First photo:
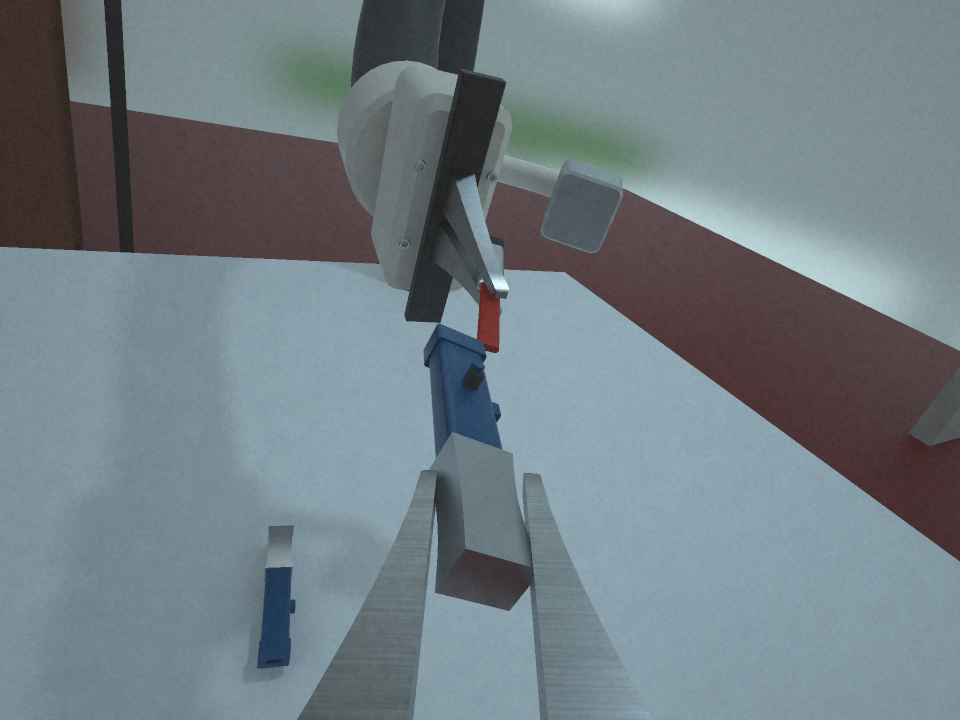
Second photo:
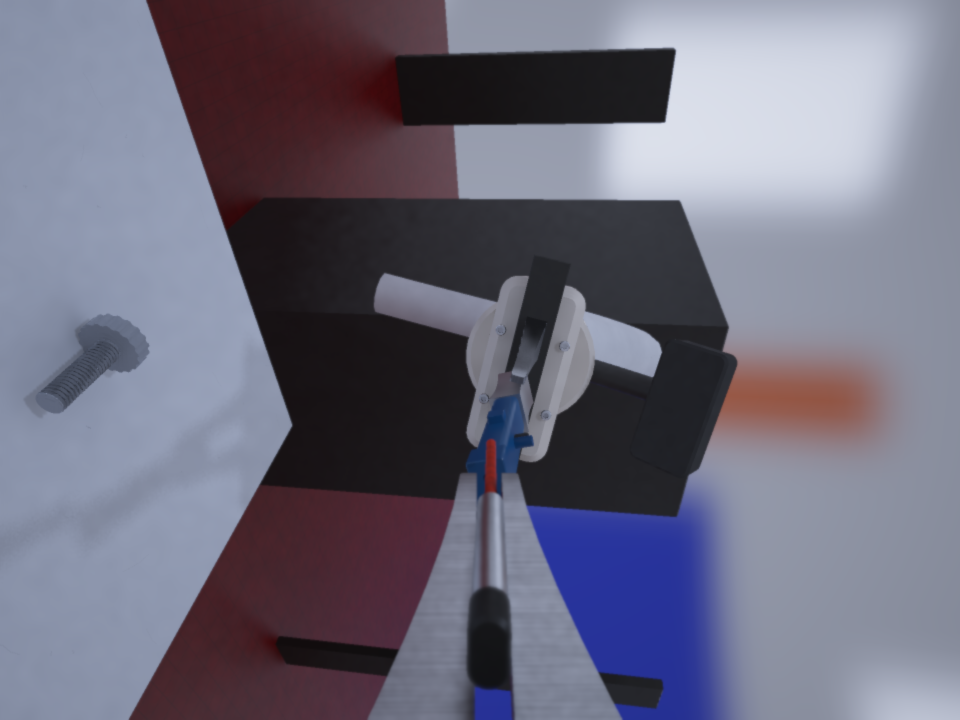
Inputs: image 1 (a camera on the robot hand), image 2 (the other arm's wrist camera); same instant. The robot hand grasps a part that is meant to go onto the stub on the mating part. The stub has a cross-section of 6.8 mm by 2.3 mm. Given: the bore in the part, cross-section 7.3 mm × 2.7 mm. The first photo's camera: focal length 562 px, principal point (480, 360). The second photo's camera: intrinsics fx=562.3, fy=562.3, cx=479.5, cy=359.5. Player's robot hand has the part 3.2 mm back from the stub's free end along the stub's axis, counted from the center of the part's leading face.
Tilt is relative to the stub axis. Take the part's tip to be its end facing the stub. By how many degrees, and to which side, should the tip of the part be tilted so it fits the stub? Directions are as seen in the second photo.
6.9° to the right

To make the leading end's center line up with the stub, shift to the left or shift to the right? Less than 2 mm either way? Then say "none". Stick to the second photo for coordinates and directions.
none

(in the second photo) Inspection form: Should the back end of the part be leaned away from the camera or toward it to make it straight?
The back end should be leaned 7.0° away from the camera.

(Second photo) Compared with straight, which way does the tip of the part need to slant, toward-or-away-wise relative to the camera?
Toward the camera

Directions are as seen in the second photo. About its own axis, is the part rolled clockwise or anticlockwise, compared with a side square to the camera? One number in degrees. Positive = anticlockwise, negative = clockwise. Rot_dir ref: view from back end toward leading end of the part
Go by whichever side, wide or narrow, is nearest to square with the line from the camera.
-26.6

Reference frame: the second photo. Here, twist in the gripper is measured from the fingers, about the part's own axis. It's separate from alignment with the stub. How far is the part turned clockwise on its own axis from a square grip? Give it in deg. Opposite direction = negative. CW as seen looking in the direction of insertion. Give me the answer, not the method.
26.3

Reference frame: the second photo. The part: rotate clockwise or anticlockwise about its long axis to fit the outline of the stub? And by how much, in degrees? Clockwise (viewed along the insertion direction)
anticlockwise, 13.6°

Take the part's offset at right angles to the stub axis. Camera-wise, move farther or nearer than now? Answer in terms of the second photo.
Nearer
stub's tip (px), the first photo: (487, 348)
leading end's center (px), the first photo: (453, 346)
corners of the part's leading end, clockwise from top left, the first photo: (438, 322), (484, 341), (467, 369), (422, 351)
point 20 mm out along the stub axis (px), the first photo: (485, 390)
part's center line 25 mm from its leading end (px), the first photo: (460, 395)
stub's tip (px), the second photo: (491, 452)
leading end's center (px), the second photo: (490, 485)
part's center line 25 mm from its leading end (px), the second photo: (500, 445)
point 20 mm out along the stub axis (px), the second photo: (491, 430)
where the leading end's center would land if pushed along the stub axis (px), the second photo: (490, 490)
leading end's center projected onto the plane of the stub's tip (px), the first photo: (454, 340)

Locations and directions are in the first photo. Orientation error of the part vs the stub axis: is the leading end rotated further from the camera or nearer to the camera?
further

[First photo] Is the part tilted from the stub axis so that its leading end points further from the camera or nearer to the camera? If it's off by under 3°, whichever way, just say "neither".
further
